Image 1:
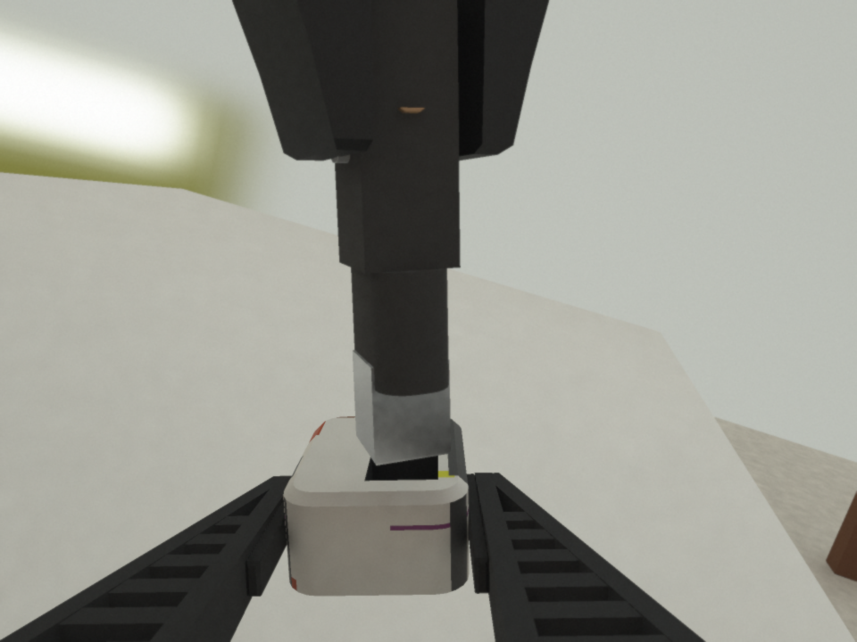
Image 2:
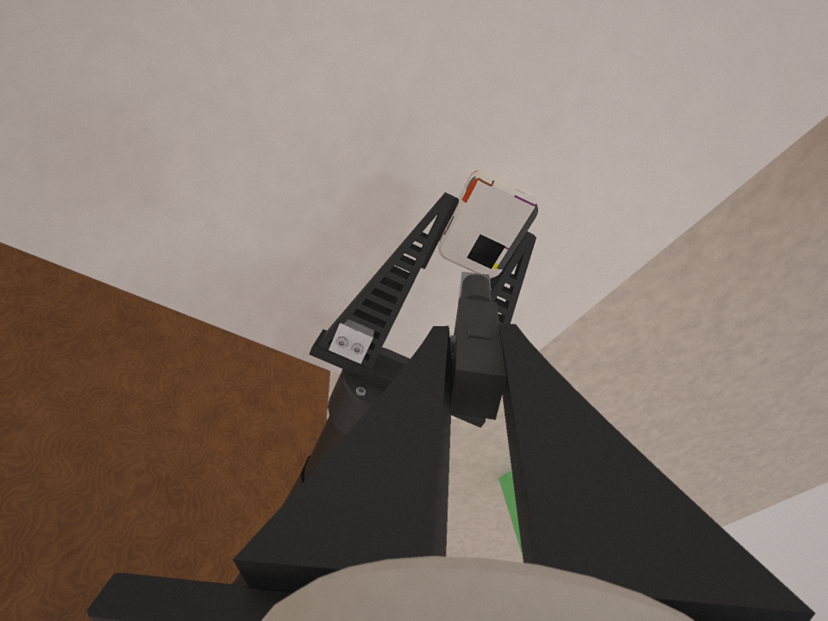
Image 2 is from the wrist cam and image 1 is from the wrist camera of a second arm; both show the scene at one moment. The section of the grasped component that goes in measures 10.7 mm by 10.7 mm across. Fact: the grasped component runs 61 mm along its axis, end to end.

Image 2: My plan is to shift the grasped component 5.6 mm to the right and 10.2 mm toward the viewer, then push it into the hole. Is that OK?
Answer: No. Twist the grasped component 20.0° clockwise, as seen from its tail end. Then make that move, and push it straight in.

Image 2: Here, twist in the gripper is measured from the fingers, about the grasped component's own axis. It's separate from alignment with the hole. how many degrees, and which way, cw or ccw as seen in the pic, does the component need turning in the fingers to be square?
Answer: 10.3° ccw
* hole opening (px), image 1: (403, 465)
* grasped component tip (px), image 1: (401, 446)
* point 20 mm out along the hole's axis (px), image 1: (399, 344)
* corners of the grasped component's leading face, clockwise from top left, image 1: (358, 439), (424, 429), (448, 453), (376, 465)
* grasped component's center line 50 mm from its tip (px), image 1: (390, 73)
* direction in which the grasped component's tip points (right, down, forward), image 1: [0.02, 0.98, 0.19]
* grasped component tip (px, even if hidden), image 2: (473, 284)
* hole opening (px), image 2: (485, 252)
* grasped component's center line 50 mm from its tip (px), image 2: (475, 366)
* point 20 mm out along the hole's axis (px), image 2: (488, 273)
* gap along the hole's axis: 7.9 mm
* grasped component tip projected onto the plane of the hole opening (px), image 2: (473, 275)
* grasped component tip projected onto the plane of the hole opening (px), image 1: (403, 498)
